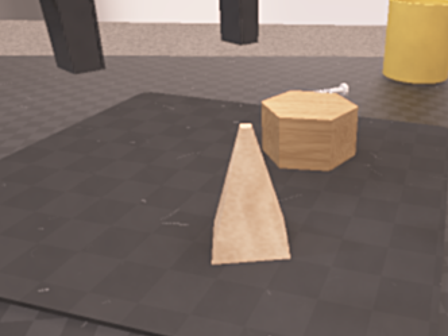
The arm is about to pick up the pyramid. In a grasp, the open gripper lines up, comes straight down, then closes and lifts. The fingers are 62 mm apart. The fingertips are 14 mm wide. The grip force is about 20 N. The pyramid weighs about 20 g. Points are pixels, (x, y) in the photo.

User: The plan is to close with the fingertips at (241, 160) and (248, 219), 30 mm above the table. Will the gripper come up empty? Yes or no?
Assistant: No
